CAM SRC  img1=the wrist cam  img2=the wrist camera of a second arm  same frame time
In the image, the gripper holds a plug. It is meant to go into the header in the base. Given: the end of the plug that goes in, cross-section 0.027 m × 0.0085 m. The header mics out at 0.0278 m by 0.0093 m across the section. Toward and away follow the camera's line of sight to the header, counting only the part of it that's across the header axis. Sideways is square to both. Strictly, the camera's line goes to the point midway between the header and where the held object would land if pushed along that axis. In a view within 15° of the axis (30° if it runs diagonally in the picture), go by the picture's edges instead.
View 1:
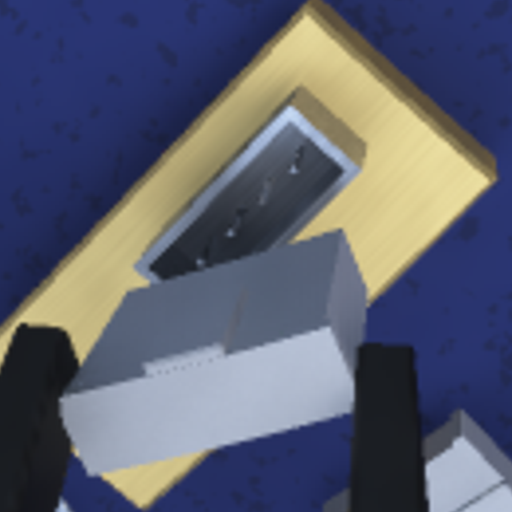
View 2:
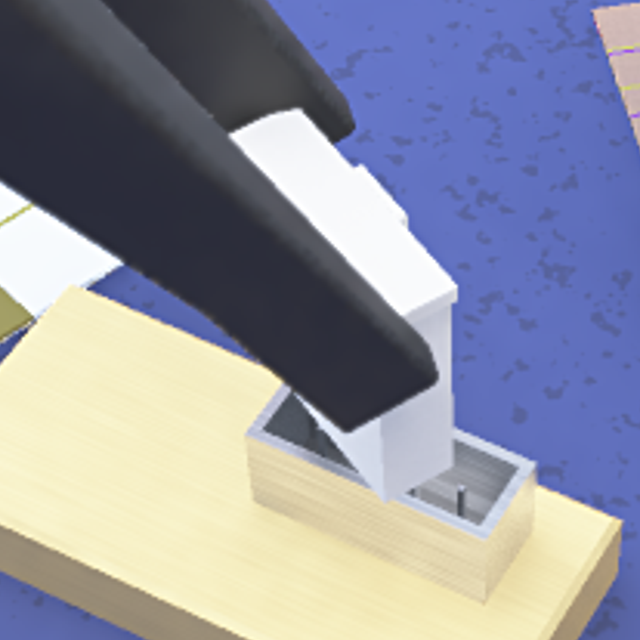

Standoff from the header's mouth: 11.9 mm
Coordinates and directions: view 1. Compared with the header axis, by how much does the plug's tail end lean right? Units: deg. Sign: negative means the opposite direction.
1
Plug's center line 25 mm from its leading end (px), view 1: (210, 389)
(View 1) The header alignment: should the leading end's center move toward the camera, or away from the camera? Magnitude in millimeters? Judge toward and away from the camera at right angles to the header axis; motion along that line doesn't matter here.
Toward, 3.5 mm
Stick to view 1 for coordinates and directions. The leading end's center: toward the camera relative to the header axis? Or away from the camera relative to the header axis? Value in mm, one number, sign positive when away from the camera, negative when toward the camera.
3.5
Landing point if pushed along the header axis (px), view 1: (261, 256)
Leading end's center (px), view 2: (348, 401)
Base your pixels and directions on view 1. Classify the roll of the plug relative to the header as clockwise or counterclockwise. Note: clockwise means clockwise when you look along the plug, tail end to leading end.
Clockwise
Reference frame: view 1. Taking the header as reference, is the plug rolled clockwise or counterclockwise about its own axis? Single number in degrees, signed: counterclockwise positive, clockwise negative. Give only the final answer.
-27
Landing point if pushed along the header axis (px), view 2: (353, 470)
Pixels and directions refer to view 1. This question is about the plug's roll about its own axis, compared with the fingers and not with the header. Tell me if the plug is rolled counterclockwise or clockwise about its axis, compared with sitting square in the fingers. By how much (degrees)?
Counterclockwise, 19°
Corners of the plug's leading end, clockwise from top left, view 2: (247, 337), (314, 303), (453, 468), (385, 505)
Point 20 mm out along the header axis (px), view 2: (385, 328)
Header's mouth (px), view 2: (390, 448)
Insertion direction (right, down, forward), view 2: [-0.02, 0.52, 0.86]
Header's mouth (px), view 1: (244, 221)
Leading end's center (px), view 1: (246, 291)
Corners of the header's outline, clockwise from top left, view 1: (290, 120), (346, 171), (201, 315), (147, 267)
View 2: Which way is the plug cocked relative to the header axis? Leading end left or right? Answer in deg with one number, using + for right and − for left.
0
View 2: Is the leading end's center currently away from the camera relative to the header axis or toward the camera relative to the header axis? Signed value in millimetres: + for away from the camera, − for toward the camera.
-2.9
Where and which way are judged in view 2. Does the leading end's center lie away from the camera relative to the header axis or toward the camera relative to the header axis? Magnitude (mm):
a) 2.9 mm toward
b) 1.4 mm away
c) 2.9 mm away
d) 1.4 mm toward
a
